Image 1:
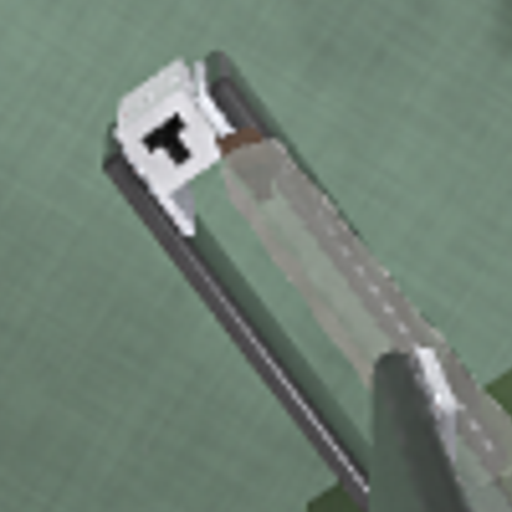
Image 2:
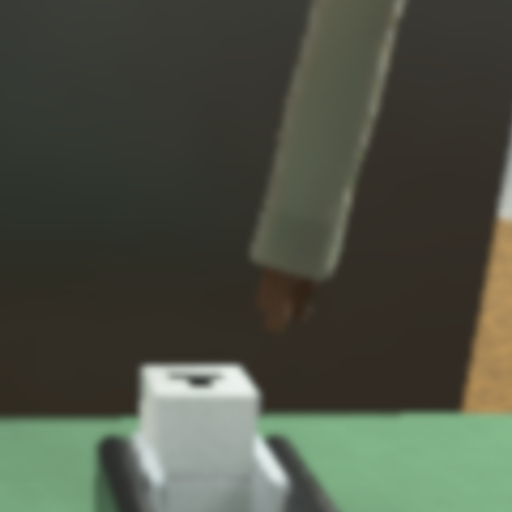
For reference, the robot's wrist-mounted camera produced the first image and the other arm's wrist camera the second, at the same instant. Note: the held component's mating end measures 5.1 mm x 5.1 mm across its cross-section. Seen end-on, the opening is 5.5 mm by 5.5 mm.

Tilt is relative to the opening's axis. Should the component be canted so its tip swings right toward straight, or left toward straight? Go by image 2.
Right
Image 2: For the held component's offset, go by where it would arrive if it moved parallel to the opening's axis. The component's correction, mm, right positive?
-7.8 mm
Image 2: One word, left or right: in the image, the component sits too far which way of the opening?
right
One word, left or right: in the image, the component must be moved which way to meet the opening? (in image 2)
left
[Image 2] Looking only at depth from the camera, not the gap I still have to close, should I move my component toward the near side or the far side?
Toward the far side.
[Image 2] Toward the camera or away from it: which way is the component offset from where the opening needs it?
Toward
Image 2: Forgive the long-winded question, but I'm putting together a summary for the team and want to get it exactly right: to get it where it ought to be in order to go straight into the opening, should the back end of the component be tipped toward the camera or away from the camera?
Away
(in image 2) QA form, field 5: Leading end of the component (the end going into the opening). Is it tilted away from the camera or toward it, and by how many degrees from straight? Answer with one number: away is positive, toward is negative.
16.4°
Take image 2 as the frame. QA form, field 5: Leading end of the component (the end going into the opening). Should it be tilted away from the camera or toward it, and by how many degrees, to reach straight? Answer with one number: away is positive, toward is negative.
-16.4°
